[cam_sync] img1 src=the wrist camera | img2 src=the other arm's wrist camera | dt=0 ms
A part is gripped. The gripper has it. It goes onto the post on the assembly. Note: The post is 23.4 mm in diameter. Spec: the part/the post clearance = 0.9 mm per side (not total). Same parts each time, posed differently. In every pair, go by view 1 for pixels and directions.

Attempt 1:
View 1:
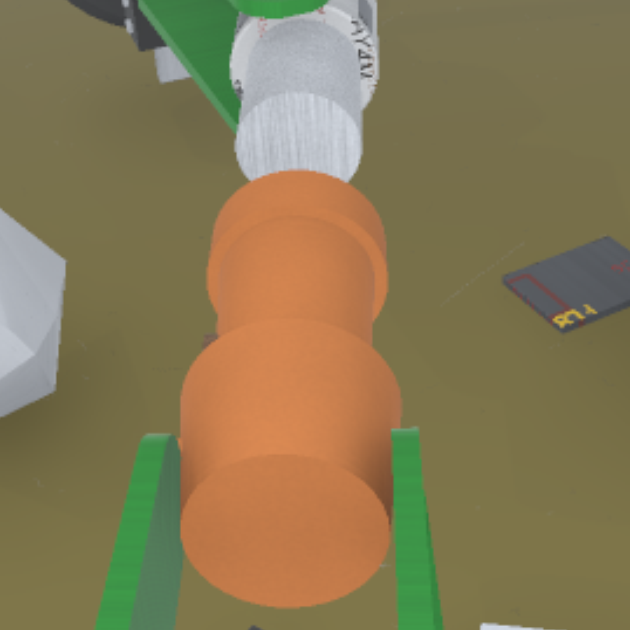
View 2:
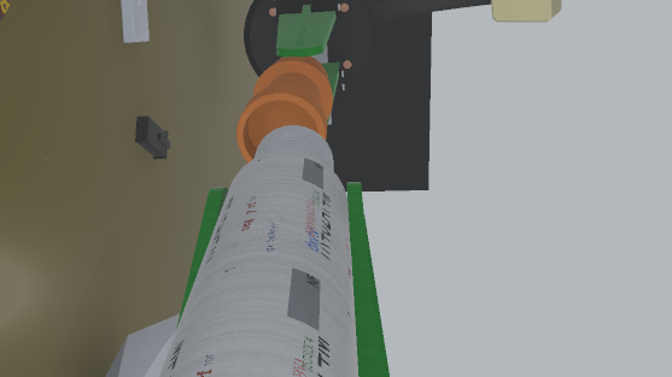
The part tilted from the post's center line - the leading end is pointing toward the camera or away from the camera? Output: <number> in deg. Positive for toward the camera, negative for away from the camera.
-2
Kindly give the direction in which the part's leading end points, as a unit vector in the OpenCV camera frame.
[0.03, -0.52, 0.86]

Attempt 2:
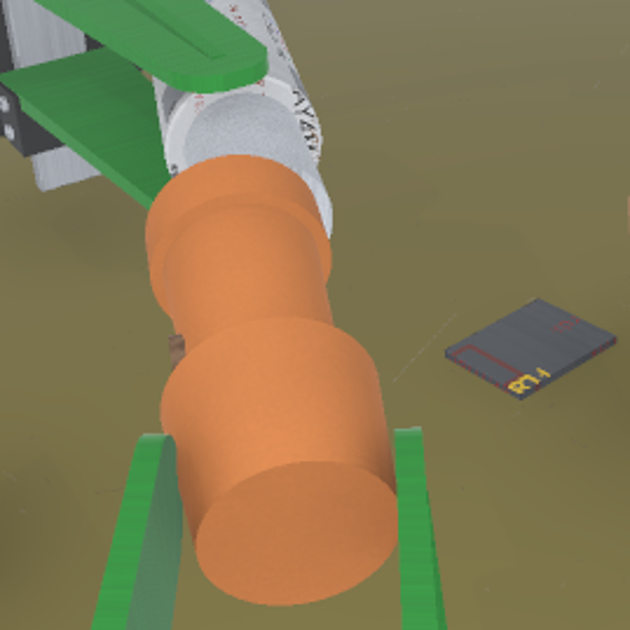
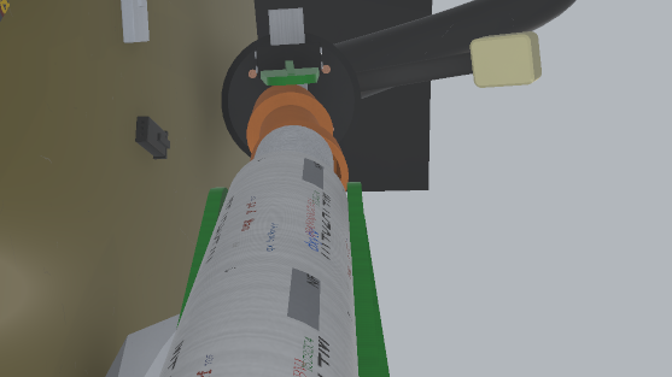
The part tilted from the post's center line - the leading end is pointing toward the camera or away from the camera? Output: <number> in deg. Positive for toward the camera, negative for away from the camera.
+7
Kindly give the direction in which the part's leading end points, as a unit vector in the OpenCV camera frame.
[-0.16, -0.56, 0.81]

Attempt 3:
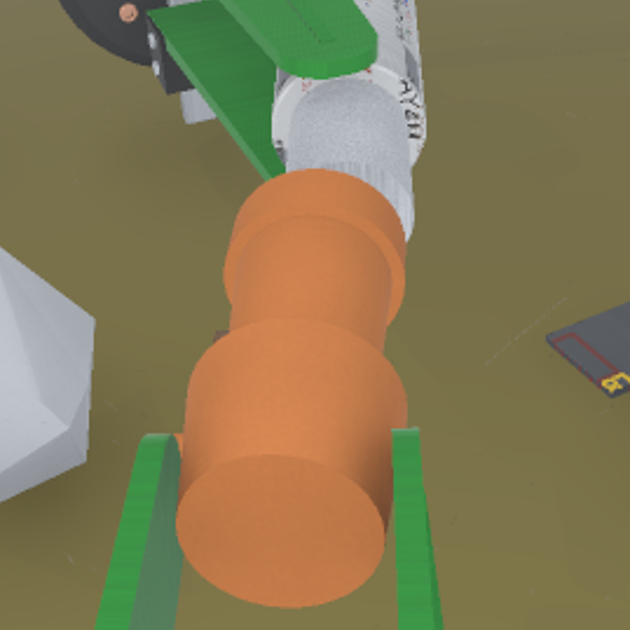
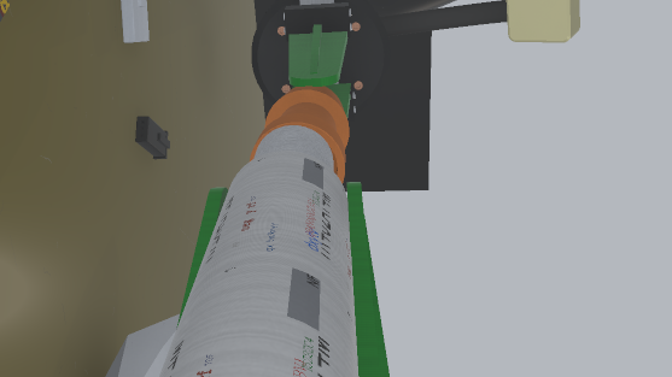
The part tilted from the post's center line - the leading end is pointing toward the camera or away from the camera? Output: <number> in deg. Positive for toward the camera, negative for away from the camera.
-2
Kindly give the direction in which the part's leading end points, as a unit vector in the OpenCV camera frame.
[0.09, -0.52, 0.85]
